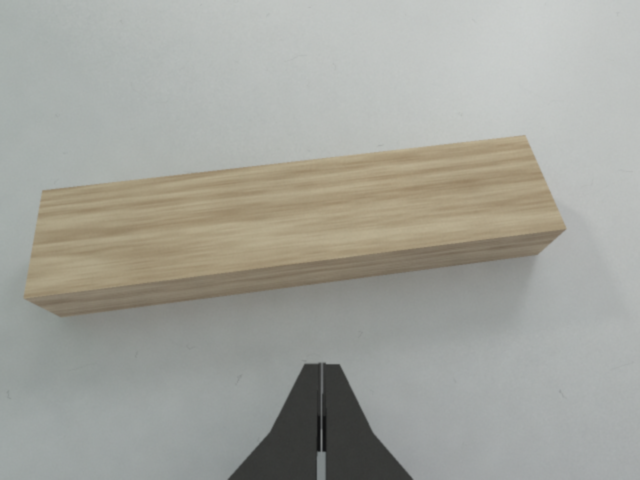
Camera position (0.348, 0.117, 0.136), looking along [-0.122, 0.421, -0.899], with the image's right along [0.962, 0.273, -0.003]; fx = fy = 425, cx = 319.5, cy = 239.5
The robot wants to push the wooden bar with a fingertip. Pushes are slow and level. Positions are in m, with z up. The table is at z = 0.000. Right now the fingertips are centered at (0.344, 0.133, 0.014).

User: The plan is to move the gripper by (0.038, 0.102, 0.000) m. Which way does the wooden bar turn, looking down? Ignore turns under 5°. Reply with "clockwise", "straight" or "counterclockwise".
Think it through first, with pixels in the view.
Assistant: The push goes from (321, 379) to (497, 129).
In the view, it goes mostly up.
The center of mass is at (299, 223). Projected to the push's height, it's at (298, 217).
The push's line passes right of the center of mass.
Pushing up, right of the center of mass, turns it counterclockwise.
Answer: counterclockwise
